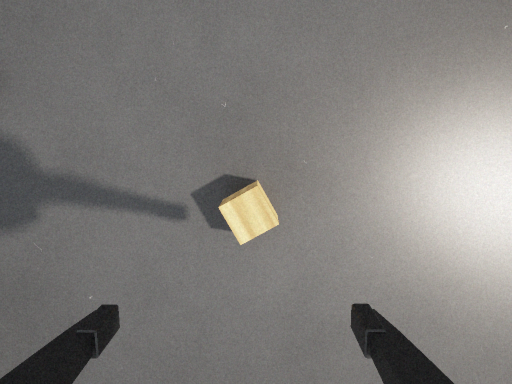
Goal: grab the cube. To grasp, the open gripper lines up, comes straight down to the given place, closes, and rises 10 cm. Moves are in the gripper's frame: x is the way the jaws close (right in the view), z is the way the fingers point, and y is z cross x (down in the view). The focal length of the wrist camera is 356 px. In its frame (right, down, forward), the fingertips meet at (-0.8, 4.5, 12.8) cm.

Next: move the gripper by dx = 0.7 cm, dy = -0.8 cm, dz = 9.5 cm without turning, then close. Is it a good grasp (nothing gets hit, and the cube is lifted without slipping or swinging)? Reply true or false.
false

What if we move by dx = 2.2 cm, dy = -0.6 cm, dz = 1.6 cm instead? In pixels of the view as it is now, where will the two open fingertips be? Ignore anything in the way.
(189, 280) and (397, 280)

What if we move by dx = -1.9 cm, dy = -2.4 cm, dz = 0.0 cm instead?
(61, 253) and (298, 252)

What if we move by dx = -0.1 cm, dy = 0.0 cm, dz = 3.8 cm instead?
(149, 275) and (328, 274)

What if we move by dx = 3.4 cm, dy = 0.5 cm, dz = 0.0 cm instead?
(213, 328) and (445, 327)
